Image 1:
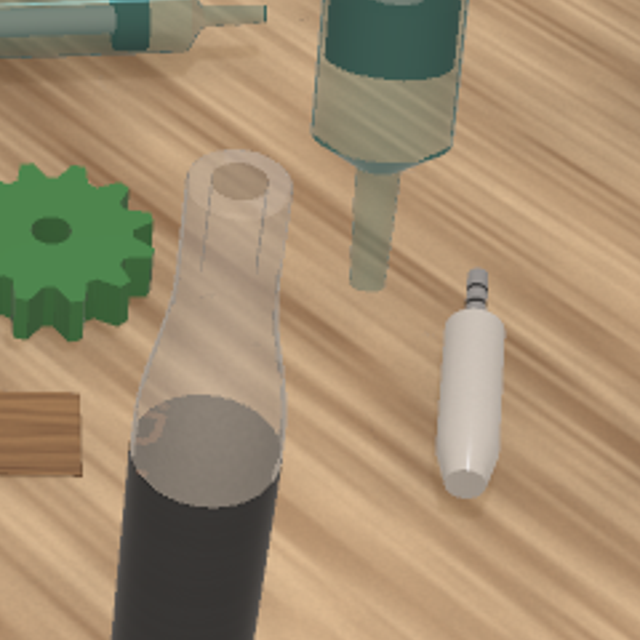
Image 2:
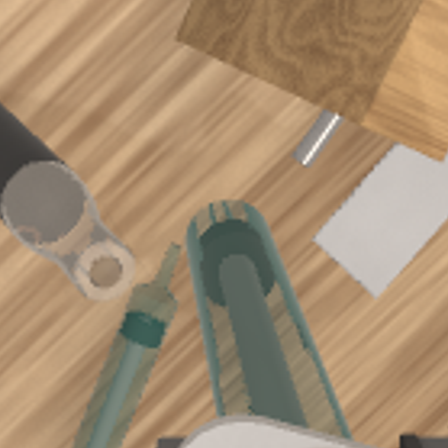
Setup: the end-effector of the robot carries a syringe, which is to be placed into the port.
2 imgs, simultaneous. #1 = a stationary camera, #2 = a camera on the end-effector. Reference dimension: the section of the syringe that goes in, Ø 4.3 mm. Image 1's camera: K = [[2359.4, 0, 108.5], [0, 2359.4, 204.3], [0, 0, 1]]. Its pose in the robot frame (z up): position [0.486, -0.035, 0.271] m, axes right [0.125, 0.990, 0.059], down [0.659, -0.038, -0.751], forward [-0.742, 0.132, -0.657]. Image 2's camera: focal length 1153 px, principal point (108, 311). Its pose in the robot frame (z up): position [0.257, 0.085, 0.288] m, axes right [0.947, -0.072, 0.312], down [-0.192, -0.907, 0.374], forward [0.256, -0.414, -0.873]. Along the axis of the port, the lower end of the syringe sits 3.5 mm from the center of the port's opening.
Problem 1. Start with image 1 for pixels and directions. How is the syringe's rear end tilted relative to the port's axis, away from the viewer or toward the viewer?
away

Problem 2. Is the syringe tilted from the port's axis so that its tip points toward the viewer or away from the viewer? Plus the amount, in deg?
toward, 18 deg

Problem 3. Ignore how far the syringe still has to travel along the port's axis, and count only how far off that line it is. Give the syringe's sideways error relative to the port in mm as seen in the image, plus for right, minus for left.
+14 mm

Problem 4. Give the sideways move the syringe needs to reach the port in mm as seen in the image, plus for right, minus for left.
-14 mm

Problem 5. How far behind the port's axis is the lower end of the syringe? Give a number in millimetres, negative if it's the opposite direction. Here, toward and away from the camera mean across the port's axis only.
-16

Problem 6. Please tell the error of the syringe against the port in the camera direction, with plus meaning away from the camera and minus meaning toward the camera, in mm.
-16 mm

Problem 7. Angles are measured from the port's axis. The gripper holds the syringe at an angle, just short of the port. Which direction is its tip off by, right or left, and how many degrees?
Right, 3 degrees

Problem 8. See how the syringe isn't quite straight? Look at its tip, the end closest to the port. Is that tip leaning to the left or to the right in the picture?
Right
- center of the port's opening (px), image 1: (239, 181)
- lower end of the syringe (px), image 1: (367, 284)
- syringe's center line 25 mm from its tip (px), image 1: (391, 36)
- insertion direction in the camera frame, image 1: [-0.06, 0.75, 0.66]
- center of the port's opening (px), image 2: (105, 272)
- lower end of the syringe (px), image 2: (218, 210)
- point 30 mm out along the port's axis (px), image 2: (169, 342)
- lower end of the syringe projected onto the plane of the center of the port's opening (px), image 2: (210, 204)
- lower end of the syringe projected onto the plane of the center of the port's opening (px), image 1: (362, 310)

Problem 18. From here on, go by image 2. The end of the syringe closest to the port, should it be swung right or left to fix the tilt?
It should be swung left.

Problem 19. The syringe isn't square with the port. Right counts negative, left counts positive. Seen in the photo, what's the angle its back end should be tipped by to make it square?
-18°

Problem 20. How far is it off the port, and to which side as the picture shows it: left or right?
19 mm to the right
